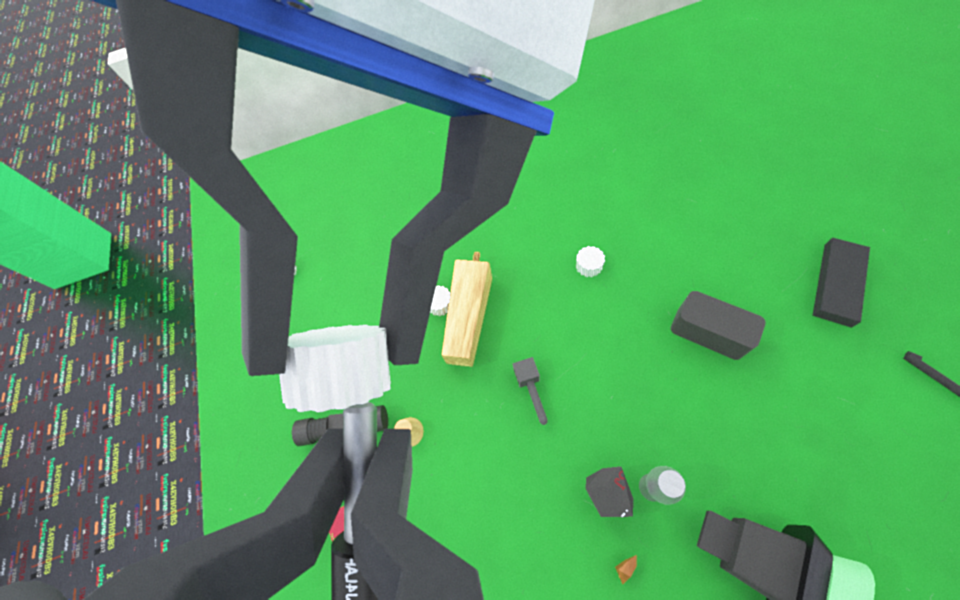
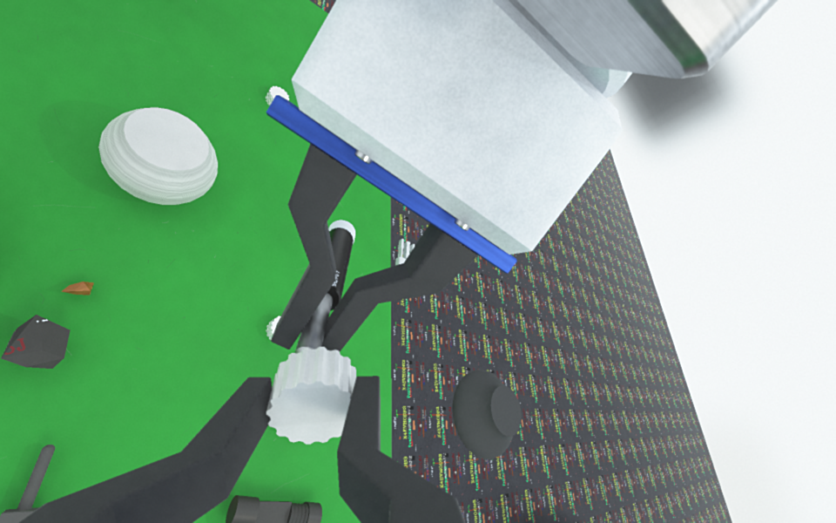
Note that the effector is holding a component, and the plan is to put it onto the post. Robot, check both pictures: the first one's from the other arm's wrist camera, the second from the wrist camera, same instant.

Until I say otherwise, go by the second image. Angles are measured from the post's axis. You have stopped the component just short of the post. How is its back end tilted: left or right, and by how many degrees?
Right, 5°

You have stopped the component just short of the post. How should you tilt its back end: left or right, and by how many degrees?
Left, 5°

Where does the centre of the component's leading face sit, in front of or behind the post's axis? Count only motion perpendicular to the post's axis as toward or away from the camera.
Behind

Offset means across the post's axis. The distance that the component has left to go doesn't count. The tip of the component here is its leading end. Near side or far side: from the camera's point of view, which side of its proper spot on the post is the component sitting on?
Far side

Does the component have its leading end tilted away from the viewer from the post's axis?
Yes

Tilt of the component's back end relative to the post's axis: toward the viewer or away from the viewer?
Toward

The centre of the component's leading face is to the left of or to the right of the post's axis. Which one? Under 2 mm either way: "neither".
Right
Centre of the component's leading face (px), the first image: [339, 392]
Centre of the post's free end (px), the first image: [360, 404]
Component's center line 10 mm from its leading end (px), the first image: [334, 350]
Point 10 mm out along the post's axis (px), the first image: [359, 361]
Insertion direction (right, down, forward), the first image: [0.00, 1.00, 0.02]
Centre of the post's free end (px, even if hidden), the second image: [305, 358]
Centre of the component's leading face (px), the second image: [316, 377]
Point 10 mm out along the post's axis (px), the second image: [298, 383]
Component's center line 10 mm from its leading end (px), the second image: [314, 403]
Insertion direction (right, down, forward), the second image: [-0.06, -0.49, 0.87]
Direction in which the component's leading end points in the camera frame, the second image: [-0.17, -0.45, 0.88]
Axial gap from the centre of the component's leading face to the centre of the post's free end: 2.1 mm
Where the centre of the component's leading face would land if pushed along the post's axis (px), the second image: [317, 372]
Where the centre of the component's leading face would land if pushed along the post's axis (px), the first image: [339, 400]

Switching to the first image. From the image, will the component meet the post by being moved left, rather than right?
No

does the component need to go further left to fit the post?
no
